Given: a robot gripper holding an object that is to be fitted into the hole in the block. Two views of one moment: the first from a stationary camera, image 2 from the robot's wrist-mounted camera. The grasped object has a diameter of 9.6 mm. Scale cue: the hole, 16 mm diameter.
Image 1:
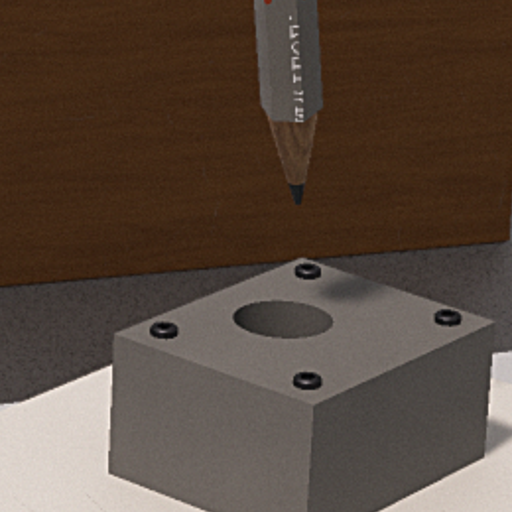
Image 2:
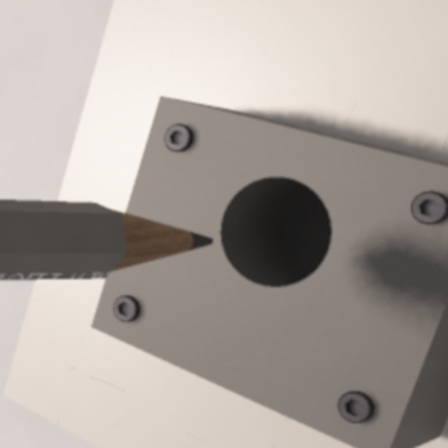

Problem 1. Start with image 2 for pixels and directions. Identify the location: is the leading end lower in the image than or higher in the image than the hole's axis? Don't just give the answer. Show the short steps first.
Leading end at (210, 241), hole at (273, 231)
Gap along the axis ≈ 19.7 mm
Pushed straight in, it lands at (274, 240)
Its miss has a component of 8.8 px toward the bottom of the picture
Scale that way ≈ 6.94 px/mm
Offset = 8.8 / 6.94 = 1.3 mm
So: Lower
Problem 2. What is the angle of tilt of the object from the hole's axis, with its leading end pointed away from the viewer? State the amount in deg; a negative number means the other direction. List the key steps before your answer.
If it were straight, the object would be seen about 26° from end-on
It's seen about 43° from end-on
Its tail end leans 43 - 26 = 17° away from the viewer, so its leading end points toward the viewer
So: -17
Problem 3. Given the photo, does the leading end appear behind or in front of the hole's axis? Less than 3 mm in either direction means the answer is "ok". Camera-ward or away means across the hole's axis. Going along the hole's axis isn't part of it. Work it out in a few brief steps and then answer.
Image 2: leading end at (210, 241), hole at (273, 231)
Image 1: leading end at (298, 203), hole at (283, 319)
Let g be the gap along the axis, d the offset away from image 2's camera, and s the offset downward in image 2
s ≈ 1.3 mm
In image 2 it looks 7.5 mm out along the axis: 0.39 g + 0.92 d - 0.01 s = 7.5
In image 1 it looks 18.2 mm out along the axis: 0.93 g - 0.35 d - 0.12 s = 18.2
Solving: g = 19.7 mm, d = -0.2 mm
So: ok
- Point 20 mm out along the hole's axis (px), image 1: (290, 200)
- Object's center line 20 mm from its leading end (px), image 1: (291, 97)
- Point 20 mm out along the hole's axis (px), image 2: (208, 231)
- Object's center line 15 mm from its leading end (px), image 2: (122, 240)
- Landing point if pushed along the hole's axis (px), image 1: (290, 320)
